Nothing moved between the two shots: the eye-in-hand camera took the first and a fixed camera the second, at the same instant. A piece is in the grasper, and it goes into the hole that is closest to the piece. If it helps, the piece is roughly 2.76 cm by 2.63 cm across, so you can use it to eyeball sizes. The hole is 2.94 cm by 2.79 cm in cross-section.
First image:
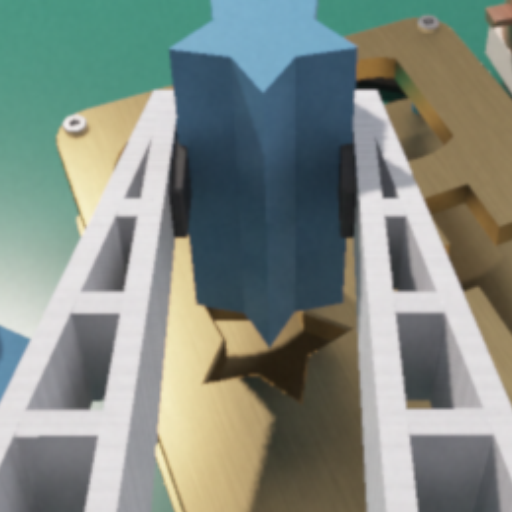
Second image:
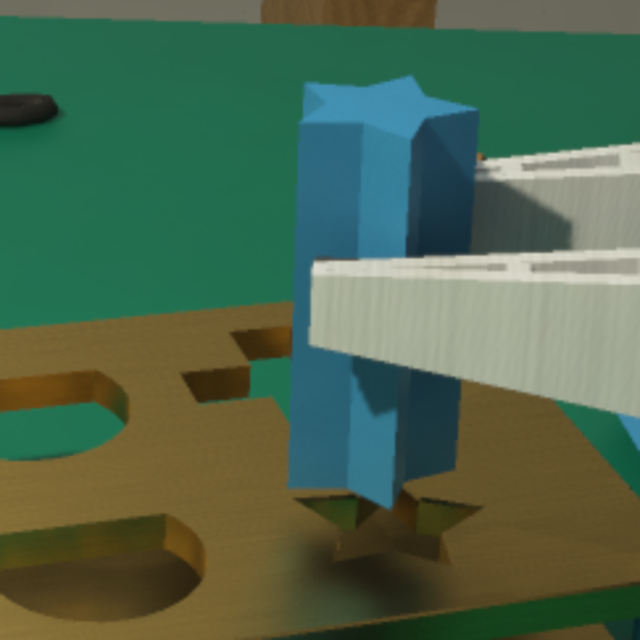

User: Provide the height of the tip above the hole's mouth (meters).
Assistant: 0.0094 m
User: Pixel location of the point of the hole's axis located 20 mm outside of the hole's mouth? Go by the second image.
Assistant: (400, 410)
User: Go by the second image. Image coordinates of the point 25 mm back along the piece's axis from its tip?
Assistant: (370, 323)
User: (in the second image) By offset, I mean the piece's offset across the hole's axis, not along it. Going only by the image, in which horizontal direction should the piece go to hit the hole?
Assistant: Rightward
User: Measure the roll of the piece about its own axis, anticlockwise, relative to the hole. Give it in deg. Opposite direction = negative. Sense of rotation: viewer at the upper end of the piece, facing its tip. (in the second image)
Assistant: -22
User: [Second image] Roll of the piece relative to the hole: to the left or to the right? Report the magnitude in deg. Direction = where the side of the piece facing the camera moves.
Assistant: left, 22 degrees
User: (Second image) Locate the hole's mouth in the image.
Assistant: (390, 519)
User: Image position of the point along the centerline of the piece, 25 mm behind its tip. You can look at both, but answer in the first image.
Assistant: (267, 194)
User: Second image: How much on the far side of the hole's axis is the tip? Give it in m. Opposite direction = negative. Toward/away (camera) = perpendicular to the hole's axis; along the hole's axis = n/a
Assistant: 0.0003
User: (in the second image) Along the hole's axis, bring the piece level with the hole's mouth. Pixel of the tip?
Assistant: (359, 515)
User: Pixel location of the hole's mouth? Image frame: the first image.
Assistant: (269, 335)
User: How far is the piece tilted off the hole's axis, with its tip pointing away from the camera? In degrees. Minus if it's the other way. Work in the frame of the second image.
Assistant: -1
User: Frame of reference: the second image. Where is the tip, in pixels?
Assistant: (364, 465)
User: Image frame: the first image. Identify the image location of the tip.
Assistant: (269, 285)
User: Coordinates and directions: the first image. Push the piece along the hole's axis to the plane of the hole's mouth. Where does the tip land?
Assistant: (271, 313)
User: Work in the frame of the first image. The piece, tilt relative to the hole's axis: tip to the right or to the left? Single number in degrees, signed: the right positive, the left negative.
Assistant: -1
